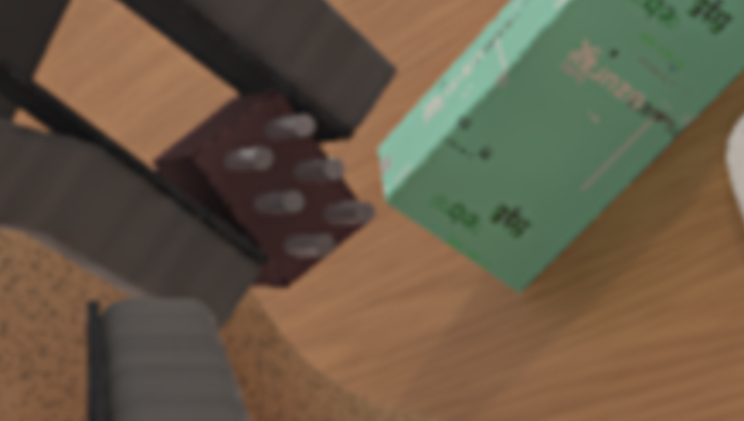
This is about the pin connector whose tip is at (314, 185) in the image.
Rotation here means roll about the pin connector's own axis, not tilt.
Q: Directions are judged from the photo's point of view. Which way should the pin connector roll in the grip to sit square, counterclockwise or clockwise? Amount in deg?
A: 17° counterclockwise
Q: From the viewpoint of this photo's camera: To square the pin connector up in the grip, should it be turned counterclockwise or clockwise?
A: Counterclockwise
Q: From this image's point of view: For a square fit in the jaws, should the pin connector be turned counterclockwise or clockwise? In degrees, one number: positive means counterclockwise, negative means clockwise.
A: 17
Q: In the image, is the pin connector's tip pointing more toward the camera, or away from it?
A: Toward
